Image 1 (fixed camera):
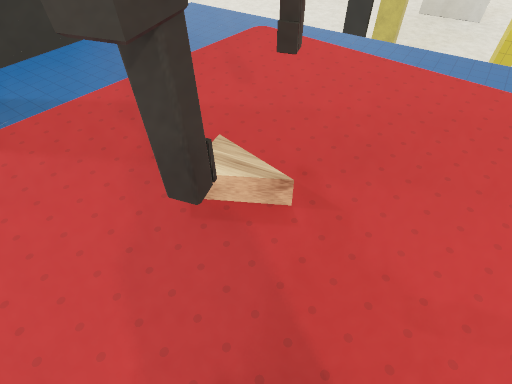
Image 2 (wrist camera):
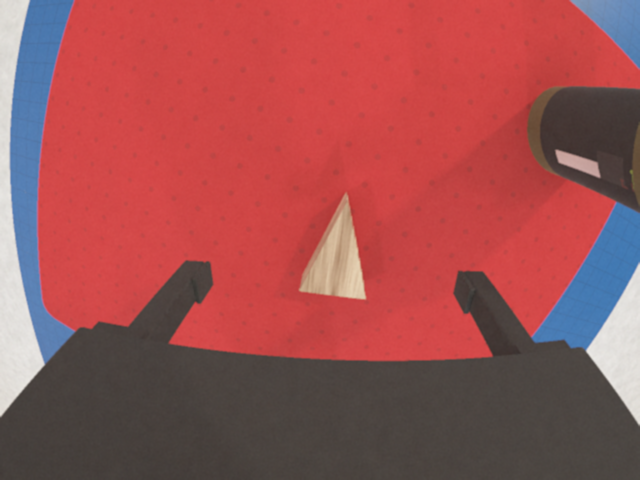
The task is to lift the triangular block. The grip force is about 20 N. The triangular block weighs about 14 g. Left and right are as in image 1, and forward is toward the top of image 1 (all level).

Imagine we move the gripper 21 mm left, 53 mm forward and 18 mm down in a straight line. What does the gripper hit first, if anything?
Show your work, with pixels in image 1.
Path of the gripper's tip: (254, 99) to (223, 82)
Height above the table: 61 mm to 43 mm
Nothing is in the way.
Answer: Nothing
